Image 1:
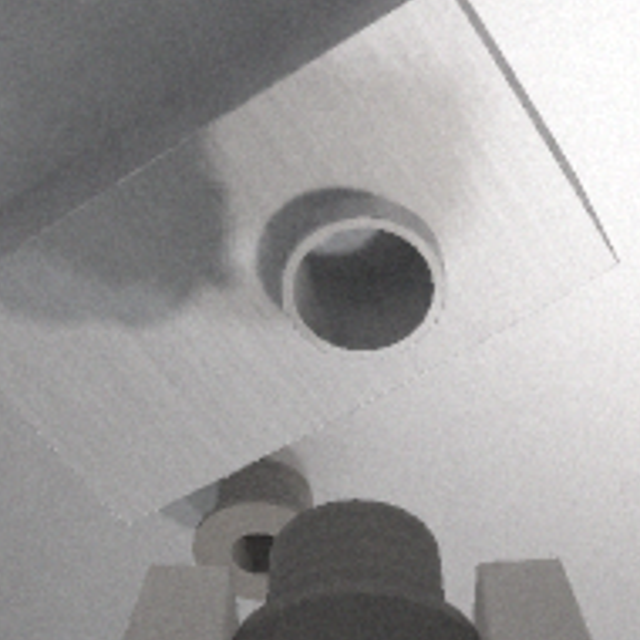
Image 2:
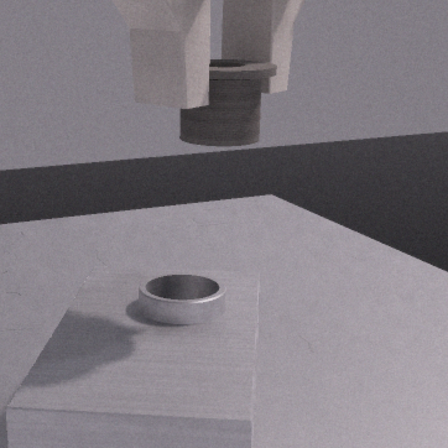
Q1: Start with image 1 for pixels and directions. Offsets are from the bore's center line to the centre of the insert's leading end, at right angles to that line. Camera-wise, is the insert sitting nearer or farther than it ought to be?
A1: farther
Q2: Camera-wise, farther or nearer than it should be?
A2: Farther
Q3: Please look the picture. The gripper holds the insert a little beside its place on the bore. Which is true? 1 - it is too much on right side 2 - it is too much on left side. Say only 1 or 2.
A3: 2
